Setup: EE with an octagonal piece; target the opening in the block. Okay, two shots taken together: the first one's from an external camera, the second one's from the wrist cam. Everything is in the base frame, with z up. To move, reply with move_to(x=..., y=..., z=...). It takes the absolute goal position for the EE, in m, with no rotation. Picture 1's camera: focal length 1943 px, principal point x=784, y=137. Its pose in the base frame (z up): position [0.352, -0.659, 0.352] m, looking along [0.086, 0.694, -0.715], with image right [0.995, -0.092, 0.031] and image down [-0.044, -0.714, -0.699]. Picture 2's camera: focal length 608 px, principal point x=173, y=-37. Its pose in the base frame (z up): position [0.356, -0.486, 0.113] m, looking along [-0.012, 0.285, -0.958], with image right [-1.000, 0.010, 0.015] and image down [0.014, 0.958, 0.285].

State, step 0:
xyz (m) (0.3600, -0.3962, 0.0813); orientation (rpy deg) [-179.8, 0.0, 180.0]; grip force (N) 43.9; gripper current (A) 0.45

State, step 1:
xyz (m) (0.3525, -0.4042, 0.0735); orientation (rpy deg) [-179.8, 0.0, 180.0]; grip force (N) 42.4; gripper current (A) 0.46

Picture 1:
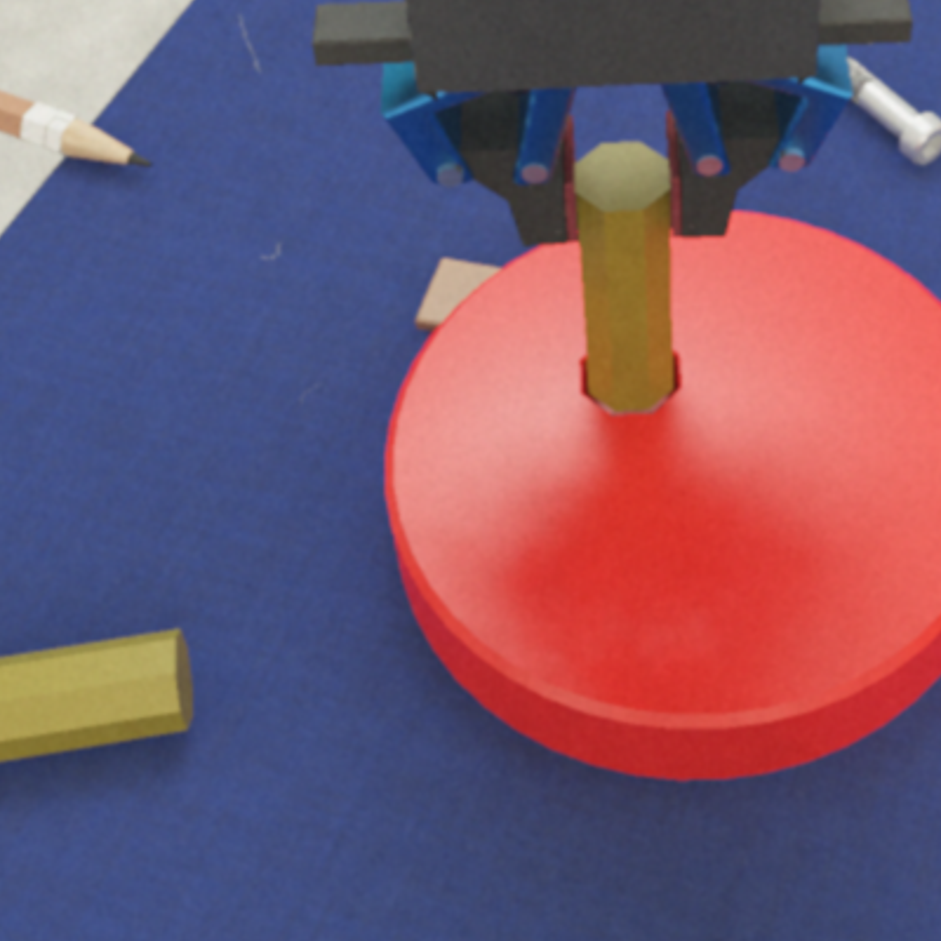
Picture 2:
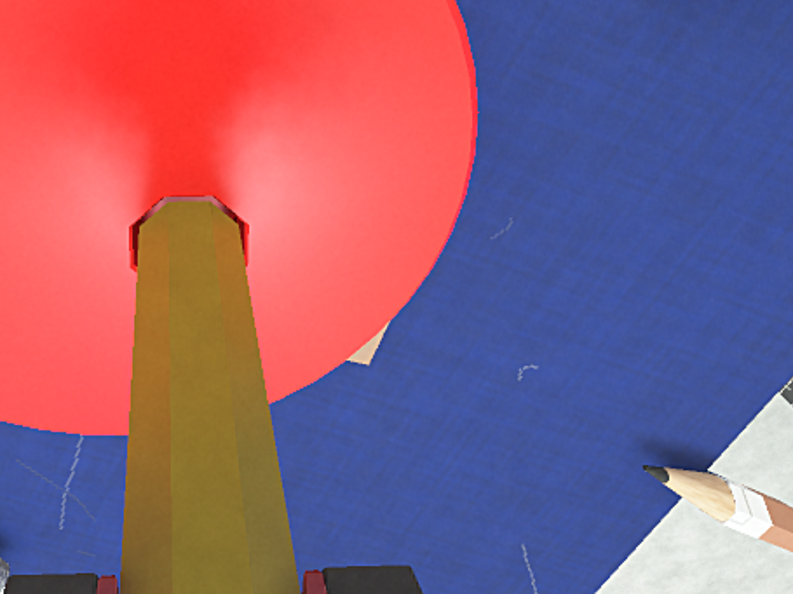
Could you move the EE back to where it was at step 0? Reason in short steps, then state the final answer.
Now at (0.3525, -0.4042, 0.0735)
Move by (0.0075, 0.0080, 0.0078)
x: 0.3525 + 0.0075 = 0.3600
y: -0.4042 + 0.0080 = -0.3962
z: 0.0735 + 0.0078 = 0.0813
Answer: move_to(x=0.3600, y=-0.3962, z=0.0813)

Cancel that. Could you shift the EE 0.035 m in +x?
move_to(x=0.3875, y=-0.4042, z=0.0735)

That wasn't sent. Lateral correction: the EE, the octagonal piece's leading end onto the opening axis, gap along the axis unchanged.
move_to(x=0.3525, y=-0.4032, z=0.0735)

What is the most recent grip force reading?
42.4 N
